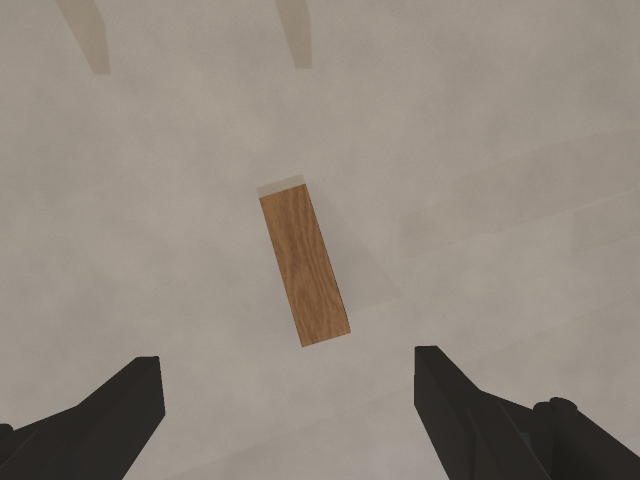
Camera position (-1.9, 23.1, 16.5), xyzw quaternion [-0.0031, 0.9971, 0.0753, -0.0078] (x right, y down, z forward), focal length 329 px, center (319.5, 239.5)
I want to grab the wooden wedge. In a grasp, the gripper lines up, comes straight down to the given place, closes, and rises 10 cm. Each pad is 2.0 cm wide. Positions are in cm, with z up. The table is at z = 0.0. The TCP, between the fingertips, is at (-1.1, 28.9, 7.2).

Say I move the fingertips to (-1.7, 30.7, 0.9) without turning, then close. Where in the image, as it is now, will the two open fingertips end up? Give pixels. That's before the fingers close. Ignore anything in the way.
(234, 344) and (387, 338)

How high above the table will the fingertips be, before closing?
0.9 cm

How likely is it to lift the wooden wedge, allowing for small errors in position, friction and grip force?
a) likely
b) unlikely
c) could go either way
c

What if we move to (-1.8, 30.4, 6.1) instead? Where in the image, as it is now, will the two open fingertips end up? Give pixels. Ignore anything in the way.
(200, 406) and (423, 397)

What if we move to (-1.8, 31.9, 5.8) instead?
(203, 440) and (417, 432)

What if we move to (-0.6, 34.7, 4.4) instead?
(189, 474) and (374, 466)
